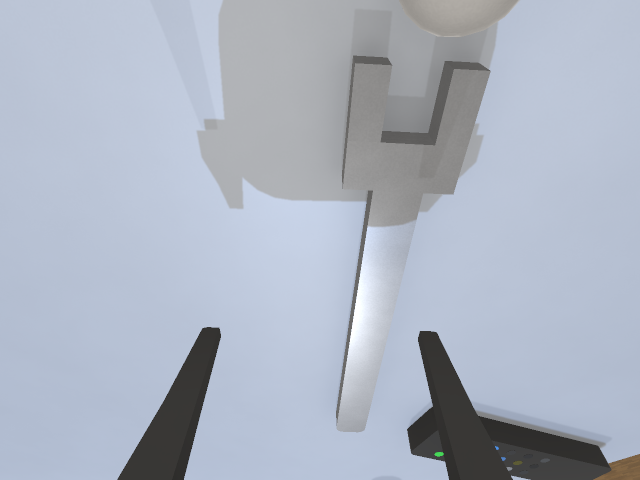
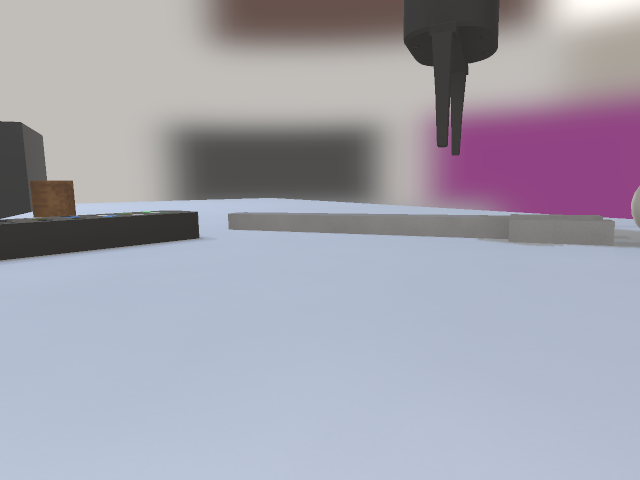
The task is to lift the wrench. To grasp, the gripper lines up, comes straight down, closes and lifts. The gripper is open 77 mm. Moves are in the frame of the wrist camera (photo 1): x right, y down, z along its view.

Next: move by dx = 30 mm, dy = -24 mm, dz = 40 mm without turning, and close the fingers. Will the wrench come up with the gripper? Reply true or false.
true
